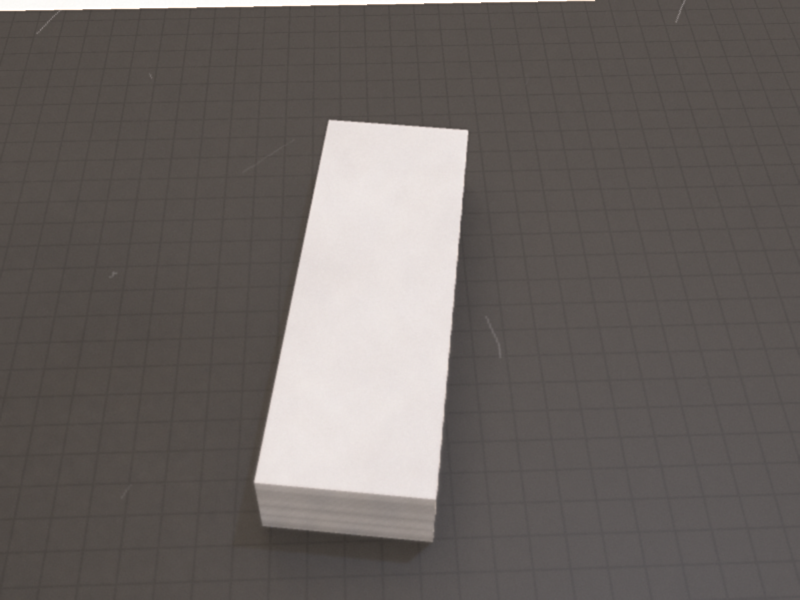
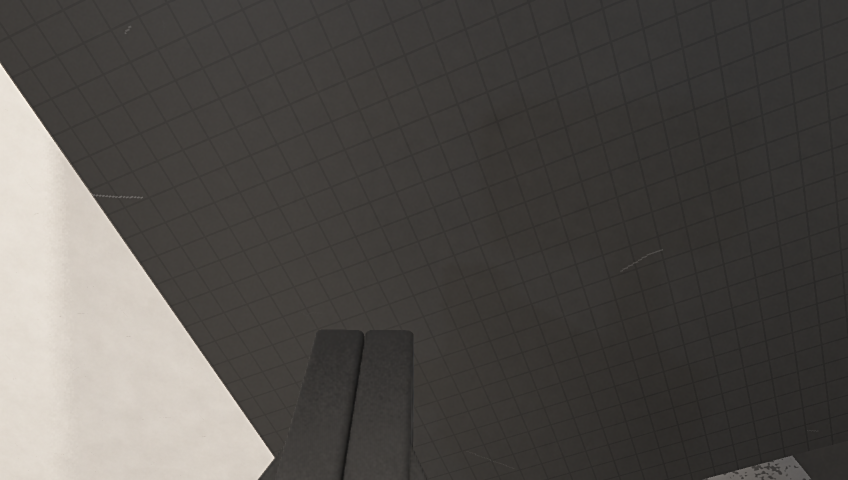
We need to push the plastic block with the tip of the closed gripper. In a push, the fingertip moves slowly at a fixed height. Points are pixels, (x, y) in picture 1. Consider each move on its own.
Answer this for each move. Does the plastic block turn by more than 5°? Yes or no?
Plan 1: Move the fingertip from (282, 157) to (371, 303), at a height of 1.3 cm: Yes
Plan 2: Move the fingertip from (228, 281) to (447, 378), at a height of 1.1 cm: Yes
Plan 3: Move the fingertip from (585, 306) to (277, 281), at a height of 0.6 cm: Yes
